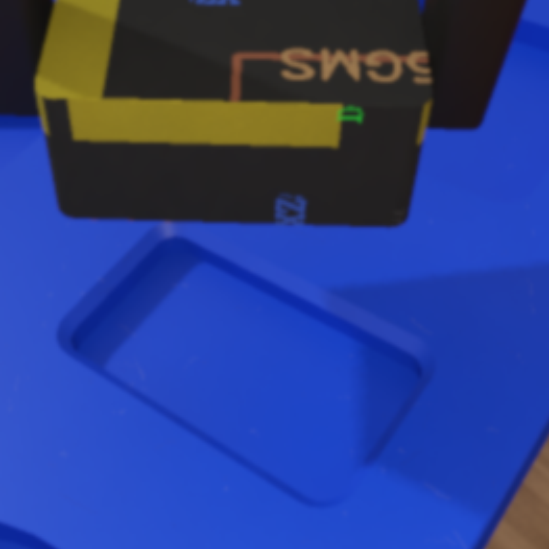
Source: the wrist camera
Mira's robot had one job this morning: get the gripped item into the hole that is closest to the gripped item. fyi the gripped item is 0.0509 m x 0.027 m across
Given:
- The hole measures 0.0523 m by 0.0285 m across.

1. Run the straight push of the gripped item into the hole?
Not yet. Tilt the gripped item's back end 6 degrees left and 3 degrees away from the camera, pivoting on its leading end. Roll it 35 degrees clockwise, as seen from its back end. Move the gripped item 4.5 mm left and 15.8 mm toward the camera. Then guide it straight in.
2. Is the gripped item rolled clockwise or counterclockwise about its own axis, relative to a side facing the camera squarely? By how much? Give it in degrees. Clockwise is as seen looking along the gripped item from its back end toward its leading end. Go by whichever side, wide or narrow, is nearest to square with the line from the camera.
clockwise, 2 degrees
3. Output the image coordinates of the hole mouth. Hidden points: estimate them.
(238,345)
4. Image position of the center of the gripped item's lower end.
(234,155)
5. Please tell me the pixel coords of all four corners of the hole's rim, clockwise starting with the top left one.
(168,222), (431,356), (328,504), (59,335)
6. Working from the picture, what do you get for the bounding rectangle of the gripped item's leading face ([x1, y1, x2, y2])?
[54, 89, 410, 229]
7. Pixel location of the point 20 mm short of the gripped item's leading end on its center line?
(235,55)
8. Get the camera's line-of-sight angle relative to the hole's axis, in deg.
35 degrees
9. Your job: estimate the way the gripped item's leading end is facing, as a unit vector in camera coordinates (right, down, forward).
[0.00, 0.70, 0.72]
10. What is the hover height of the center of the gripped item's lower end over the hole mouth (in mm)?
26.1 mm
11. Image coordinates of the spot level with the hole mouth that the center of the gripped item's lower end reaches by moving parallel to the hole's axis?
(252,264)
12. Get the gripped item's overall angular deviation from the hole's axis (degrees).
7 degrees
